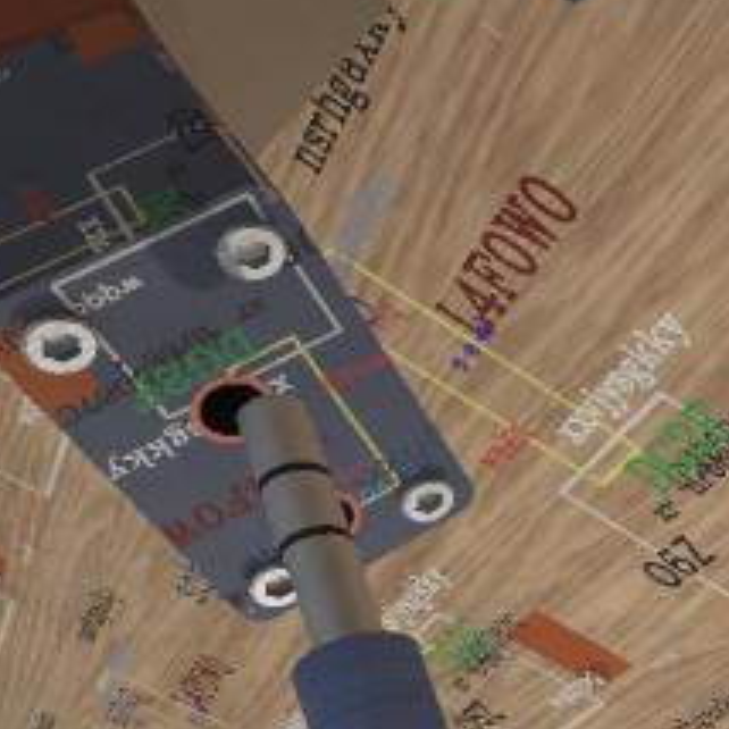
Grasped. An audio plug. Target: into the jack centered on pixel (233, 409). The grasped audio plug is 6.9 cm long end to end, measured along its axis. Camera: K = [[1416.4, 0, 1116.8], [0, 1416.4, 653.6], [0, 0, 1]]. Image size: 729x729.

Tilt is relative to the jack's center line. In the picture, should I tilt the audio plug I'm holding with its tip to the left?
Yes
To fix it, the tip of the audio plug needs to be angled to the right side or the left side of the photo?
It needs to be angled to the left side.
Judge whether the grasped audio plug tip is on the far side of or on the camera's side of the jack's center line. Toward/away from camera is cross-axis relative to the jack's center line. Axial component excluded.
camera's side
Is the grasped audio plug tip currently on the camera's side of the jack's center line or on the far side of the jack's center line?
camera's side
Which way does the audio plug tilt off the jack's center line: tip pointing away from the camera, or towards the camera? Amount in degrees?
17° towards
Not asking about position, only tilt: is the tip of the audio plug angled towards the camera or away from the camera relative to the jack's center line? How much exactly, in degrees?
17° towards
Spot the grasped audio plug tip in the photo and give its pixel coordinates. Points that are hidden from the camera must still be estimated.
[270, 407]
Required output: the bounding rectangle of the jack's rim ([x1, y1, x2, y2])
[198, 382, 267, 436]
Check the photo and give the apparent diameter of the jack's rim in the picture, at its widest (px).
70
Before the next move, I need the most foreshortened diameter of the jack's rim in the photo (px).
53
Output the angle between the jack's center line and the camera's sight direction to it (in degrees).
35
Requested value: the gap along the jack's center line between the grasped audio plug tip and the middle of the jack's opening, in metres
0.011
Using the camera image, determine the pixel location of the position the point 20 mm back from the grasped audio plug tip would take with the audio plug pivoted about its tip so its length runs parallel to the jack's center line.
[347, 519]
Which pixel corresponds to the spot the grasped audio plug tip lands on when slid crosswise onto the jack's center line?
[272, 466]
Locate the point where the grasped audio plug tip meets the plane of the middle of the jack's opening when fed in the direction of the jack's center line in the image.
[230, 351]
